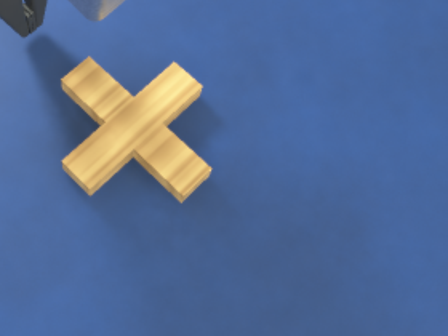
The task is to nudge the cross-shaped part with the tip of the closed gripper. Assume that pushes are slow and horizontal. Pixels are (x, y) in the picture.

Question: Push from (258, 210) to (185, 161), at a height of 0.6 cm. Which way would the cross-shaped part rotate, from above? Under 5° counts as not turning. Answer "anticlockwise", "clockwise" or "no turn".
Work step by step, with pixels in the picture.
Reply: In the picture, it goes mostly left.
The center of mass is at (133, 127).
The push's line passes through the center of mass.
Pushing left, through the center of mass, slides it with almost no turn.
Answer: no turn
